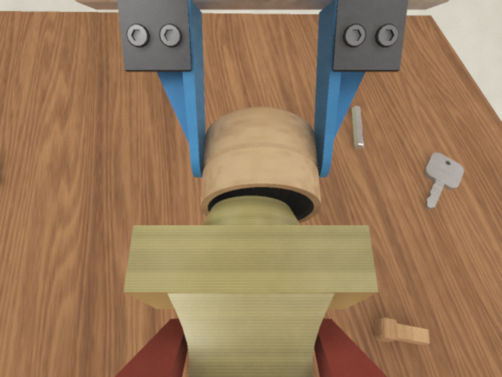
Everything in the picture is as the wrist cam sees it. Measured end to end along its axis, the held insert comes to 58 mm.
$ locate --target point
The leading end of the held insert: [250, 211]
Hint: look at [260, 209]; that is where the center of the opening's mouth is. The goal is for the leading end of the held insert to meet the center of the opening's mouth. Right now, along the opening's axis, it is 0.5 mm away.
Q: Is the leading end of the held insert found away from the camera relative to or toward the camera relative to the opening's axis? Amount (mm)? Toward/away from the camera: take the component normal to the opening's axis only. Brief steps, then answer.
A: Tip at [250, 211], opening at [260, 209]
Gap along the axis ≈ 0.5 mm
Pushed straight in, it lands at [250, 210]
Its miss has a component of 0.6 px away from the camera
Scale that way ≈ 1.25 px/mm
Offset = 0.6 / 1.25 = 0.5 mm
Answer: away, 0.5 mm
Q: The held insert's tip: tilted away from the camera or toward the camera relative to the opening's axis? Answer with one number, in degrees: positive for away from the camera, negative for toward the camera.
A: 0
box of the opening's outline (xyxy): [211, 188, 310, 225]
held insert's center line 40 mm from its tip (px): [250, 361]
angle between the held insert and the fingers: 49°
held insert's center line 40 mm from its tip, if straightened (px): [250, 361]
